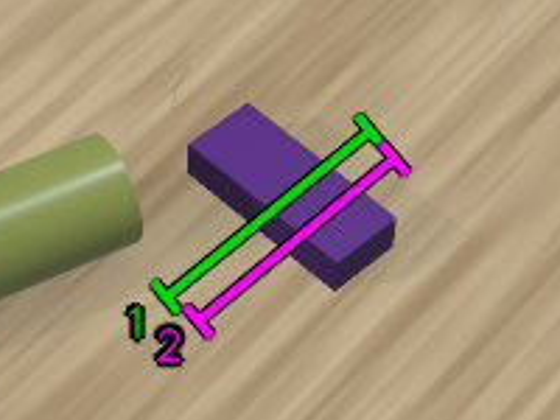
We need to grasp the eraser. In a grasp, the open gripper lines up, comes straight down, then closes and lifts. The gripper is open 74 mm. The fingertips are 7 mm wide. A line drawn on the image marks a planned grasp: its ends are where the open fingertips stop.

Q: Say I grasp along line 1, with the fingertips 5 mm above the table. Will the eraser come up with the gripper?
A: Yes
